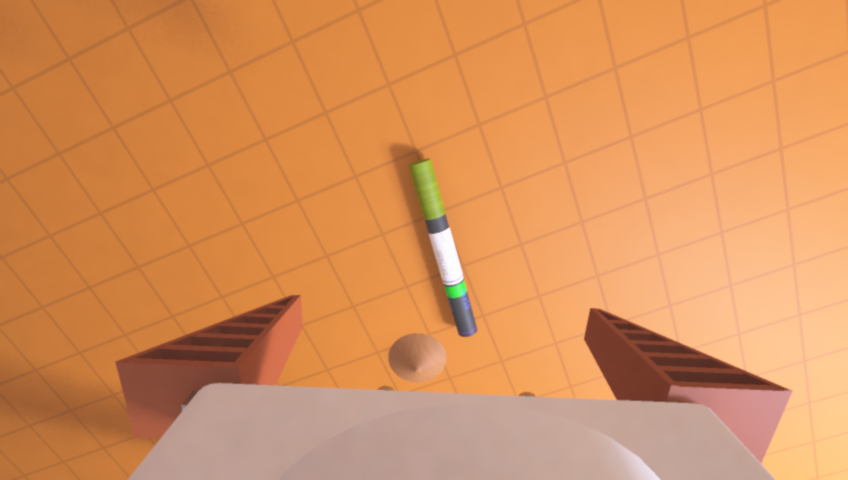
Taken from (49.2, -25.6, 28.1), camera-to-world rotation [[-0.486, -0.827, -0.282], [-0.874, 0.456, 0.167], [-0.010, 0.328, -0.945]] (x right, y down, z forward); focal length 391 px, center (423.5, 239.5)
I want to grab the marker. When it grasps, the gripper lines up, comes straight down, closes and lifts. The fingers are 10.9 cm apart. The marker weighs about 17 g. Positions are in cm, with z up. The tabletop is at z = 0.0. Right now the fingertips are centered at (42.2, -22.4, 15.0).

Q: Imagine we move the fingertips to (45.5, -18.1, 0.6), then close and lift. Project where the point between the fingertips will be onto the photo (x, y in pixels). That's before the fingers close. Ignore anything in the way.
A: (362, 205)

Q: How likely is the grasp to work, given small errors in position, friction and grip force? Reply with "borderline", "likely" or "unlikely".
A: unlikely

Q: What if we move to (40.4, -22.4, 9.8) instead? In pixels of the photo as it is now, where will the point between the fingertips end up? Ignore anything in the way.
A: (456, 292)

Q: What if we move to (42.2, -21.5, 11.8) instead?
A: (424, 290)
